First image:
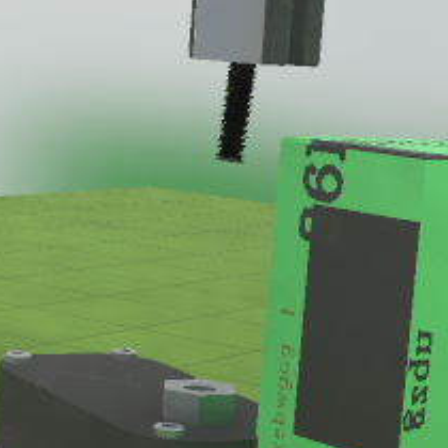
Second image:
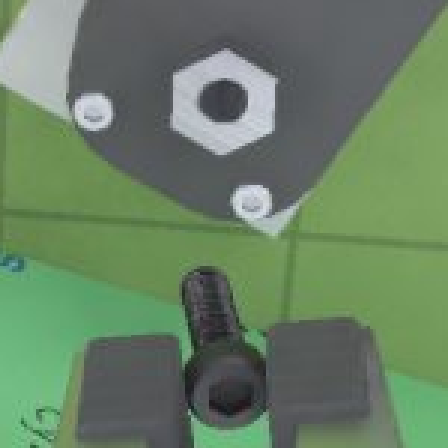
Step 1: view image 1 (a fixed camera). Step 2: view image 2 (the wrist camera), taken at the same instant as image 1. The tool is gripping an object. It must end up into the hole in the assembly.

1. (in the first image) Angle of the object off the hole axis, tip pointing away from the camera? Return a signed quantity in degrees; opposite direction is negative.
-6.4

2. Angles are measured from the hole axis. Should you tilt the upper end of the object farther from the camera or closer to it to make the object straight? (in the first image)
closer

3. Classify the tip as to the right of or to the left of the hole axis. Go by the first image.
right

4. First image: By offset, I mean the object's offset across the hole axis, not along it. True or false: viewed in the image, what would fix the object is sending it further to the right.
False

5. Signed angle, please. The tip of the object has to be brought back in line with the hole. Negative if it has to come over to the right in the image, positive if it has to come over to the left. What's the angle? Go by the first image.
-3.5°

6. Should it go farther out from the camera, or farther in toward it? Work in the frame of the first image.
Farther out from the camera, 2.9 mm.
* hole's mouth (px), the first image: (199, 387)
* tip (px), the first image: (229, 161)
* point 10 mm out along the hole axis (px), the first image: (204, 327)
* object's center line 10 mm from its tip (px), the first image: (238, 99)
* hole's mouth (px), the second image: (223, 103)
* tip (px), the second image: (204, 286)
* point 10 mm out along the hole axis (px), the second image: (223, 139)
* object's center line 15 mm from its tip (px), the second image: (223, 366)
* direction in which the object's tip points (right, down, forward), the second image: [-0.10, -0.46, 0.88]
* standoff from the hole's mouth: 38.0 mm
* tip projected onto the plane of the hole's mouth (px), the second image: (208, 126)
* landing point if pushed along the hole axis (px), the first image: (210, 391)

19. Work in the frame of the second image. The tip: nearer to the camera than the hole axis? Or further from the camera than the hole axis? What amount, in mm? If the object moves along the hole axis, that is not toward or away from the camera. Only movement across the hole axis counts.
3.0 mm further
